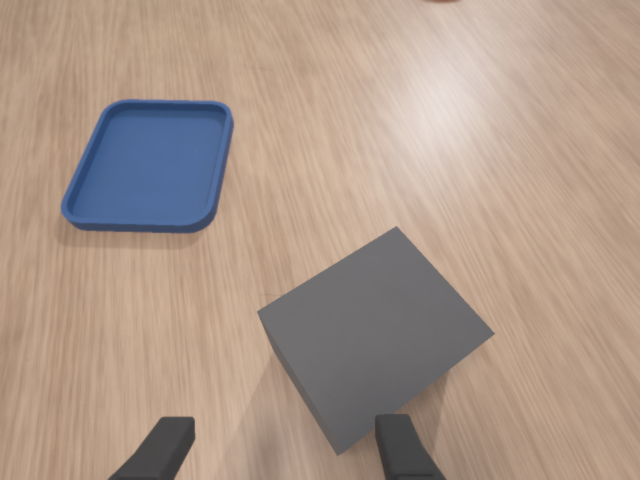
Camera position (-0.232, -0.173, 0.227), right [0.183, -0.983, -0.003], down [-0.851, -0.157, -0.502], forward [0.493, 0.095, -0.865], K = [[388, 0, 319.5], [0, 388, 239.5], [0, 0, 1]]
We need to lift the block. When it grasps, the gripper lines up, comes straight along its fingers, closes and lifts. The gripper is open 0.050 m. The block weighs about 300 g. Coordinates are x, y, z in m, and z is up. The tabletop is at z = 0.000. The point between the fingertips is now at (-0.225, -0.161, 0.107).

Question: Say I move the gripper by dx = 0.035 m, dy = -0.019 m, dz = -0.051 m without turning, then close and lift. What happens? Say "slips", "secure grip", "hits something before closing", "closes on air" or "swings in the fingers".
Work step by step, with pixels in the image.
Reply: Open fingertips: (298, 358) and (414, 356)
Their height above the table: 0.057 m
Way in: a finger hits the block at (437, 379).
Answer: hits something before closing

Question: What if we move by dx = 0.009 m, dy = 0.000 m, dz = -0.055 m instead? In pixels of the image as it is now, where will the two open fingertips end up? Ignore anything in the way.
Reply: (240, 416) and (361, 414)

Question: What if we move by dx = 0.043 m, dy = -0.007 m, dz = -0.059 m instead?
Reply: (276, 341) and (384, 339)
